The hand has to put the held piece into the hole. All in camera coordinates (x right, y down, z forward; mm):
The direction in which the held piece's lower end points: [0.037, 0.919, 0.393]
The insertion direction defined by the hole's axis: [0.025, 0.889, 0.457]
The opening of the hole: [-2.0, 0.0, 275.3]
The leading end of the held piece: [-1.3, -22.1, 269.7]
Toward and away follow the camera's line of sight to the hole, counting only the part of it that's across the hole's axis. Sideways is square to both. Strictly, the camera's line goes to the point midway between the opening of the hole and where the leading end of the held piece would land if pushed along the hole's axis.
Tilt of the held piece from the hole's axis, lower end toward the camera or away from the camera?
toward
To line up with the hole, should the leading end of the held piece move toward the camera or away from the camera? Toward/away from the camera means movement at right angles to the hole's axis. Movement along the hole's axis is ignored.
toward
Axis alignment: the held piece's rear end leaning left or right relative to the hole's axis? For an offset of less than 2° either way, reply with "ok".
ok
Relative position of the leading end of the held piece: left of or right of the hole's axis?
right
